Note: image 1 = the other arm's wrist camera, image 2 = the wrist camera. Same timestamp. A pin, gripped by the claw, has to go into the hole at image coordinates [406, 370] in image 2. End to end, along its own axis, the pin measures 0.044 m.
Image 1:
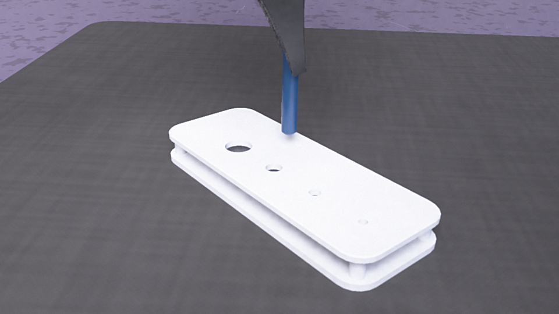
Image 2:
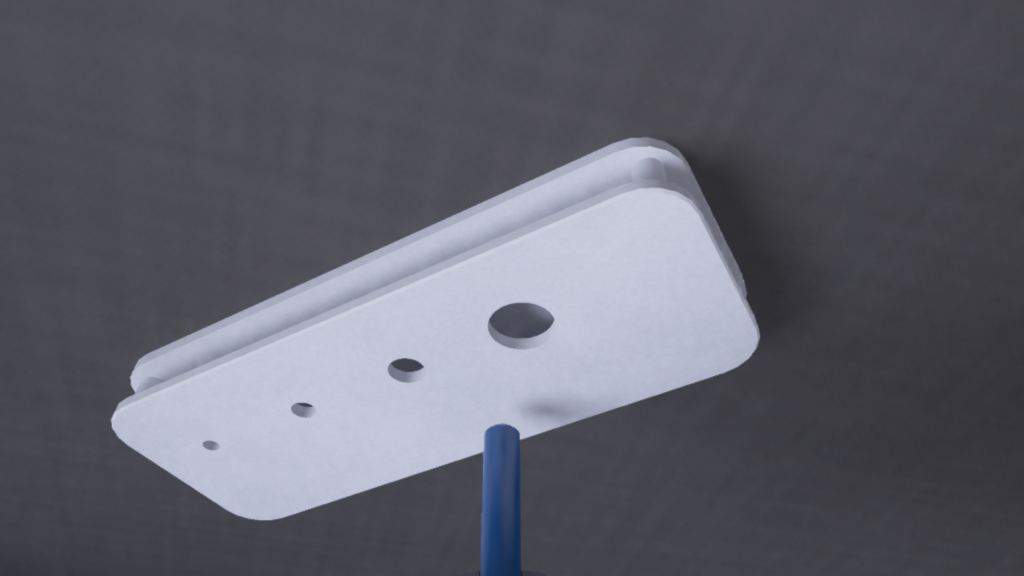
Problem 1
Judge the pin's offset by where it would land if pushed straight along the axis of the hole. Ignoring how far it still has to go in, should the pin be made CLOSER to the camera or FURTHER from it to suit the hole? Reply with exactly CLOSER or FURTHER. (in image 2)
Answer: CLOSER
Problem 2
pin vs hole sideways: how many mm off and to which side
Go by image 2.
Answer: 17 mm, right
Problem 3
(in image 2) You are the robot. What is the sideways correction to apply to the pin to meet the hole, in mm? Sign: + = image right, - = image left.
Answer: -17 mm
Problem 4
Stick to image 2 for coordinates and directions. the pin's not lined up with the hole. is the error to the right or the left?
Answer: to the right
